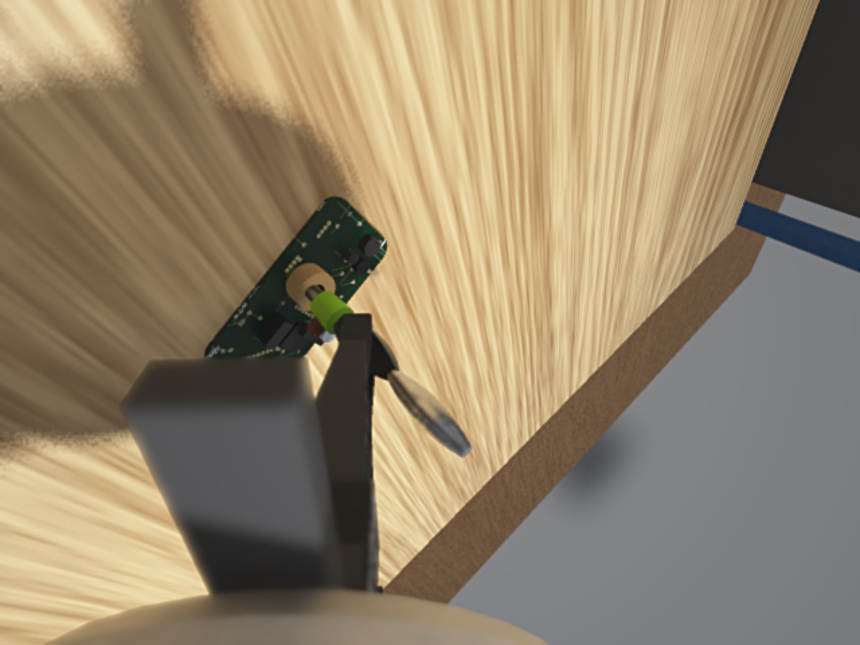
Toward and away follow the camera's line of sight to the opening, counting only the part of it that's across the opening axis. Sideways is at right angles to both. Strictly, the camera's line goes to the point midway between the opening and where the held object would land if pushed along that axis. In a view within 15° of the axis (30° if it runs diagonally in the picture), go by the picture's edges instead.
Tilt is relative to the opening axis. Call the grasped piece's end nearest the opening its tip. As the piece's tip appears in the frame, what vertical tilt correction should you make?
Tip tilted down
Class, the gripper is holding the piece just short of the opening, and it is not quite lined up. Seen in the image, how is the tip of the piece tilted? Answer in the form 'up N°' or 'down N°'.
up 2.7°
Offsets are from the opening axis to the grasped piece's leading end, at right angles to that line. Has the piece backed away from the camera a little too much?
No
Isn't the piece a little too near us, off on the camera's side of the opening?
Yes
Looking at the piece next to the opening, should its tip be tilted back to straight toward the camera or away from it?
Its tip should be tilted back away from the camera.
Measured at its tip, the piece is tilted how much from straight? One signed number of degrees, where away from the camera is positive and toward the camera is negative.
-5.2°
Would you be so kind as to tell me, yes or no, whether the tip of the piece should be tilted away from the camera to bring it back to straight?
Yes
